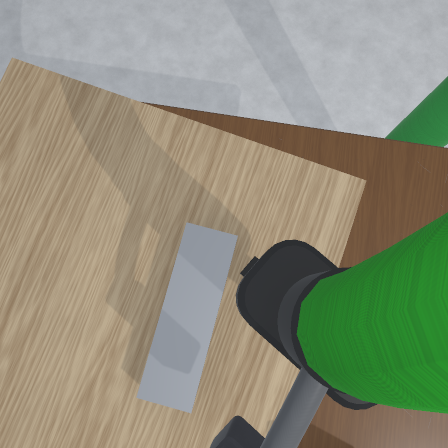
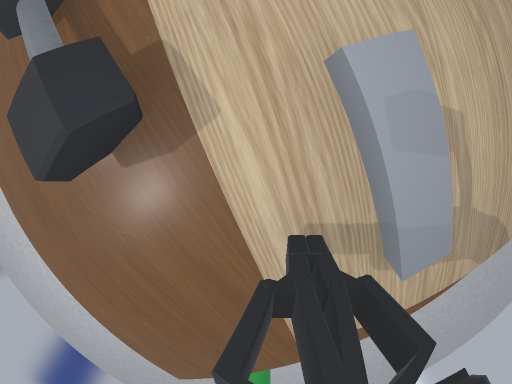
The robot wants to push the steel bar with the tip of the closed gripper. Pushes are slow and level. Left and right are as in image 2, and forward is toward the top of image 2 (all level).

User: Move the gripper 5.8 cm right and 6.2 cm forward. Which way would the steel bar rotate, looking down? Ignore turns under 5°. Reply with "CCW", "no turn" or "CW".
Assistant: CW

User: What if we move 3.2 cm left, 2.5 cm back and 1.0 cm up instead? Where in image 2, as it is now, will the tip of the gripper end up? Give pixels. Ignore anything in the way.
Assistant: [250, 290]
